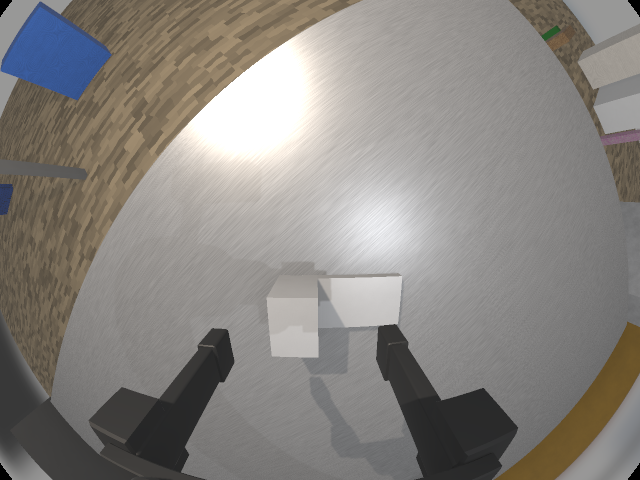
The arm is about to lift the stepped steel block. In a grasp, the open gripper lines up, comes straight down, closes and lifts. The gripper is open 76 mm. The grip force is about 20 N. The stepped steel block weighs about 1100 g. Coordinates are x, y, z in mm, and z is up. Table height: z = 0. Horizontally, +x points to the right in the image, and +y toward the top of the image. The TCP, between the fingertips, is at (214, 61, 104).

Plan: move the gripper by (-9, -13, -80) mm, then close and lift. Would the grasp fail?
No

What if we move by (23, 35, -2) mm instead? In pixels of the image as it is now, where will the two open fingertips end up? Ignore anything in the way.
(269, 284) and (423, 275)

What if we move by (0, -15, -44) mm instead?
(253, 332) and (361, 329)

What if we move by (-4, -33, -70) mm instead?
(257, 336) and (349, 334)

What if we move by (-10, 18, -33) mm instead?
(230, 294) and (350, 292)

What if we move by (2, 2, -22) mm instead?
(245, 326) and (372, 322)

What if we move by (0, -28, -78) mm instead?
(264, 328) and (353, 325)

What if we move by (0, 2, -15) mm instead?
(239, 330) and (371, 327)
